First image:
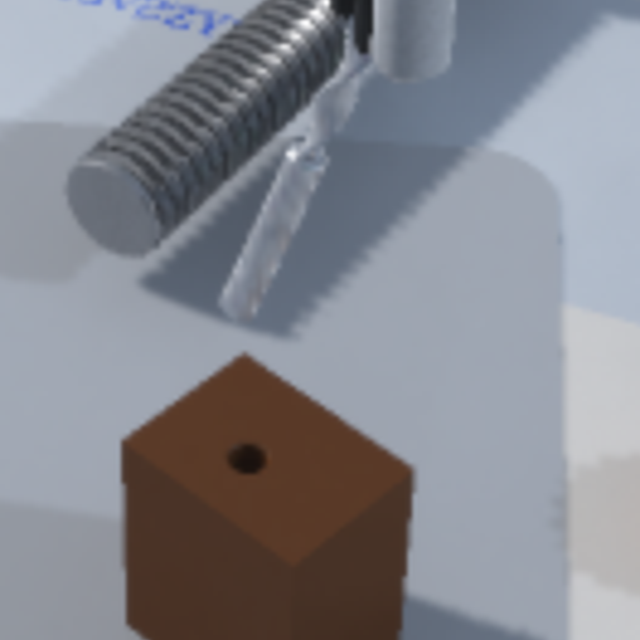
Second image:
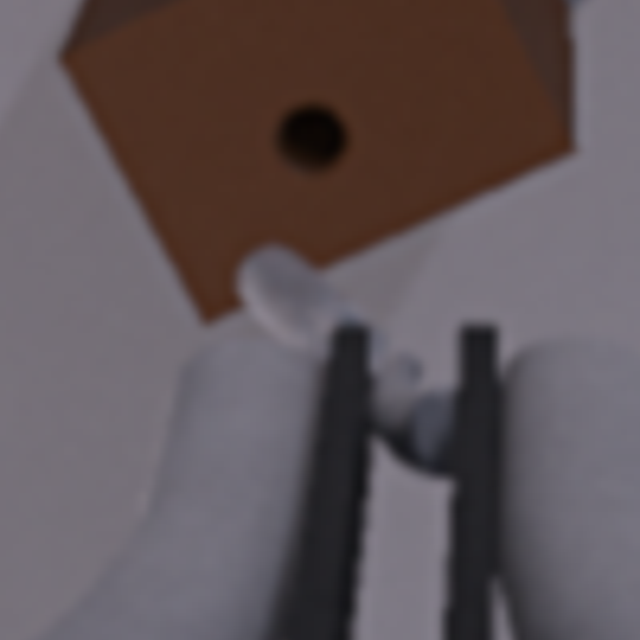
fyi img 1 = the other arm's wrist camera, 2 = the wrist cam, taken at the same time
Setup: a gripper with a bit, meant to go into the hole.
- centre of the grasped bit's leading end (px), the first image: (237, 308)
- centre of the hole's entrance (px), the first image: (248, 457)
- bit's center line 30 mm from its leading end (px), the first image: (328, 112)
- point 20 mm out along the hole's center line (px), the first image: (251, 324)
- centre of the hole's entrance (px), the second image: (313, 138)
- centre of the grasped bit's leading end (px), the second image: (273, 281)
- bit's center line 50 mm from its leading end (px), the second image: (422, 422)
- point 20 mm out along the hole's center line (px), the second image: (292, 249)
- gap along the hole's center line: 21.8 mm
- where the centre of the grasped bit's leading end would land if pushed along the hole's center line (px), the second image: (297, 157)
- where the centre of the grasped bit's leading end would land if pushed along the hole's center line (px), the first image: (234, 454)

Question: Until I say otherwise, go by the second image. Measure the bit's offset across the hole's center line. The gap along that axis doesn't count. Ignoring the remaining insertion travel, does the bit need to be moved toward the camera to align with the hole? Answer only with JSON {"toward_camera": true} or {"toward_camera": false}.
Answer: {"toward_camera": true}

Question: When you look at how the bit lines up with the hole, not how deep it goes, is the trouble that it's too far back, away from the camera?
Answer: Yes

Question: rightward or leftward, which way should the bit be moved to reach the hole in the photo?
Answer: rightward

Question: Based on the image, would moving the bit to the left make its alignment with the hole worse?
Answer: Yes

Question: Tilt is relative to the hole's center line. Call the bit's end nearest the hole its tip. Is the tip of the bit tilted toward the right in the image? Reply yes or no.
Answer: no

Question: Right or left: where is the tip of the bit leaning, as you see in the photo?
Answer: left

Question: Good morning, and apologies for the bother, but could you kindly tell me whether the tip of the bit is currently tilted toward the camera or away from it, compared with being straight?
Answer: Away

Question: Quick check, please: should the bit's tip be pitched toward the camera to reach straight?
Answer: Yes

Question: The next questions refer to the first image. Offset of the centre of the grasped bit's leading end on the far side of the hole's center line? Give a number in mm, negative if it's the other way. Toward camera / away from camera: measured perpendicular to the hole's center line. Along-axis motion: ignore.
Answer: +0.5
